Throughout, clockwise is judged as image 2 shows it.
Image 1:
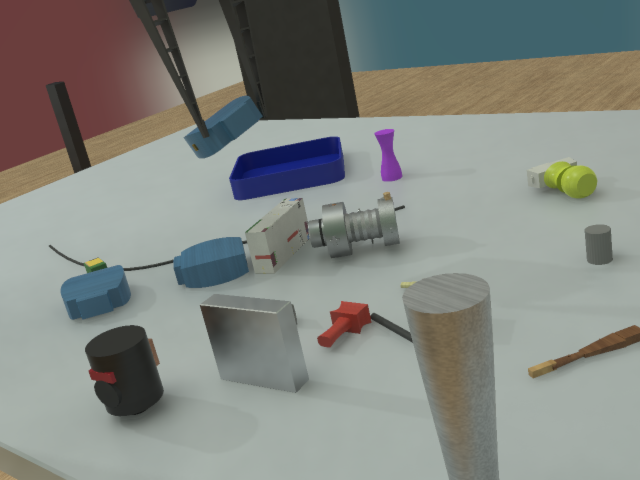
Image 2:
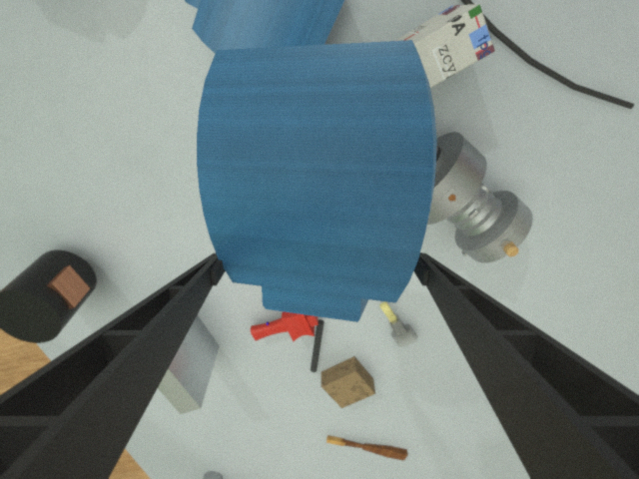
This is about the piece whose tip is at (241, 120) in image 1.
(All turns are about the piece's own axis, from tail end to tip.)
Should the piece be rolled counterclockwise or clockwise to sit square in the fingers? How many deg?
Counterclockwise, 17 deg

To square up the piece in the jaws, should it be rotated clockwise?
No

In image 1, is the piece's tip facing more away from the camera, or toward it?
Toward
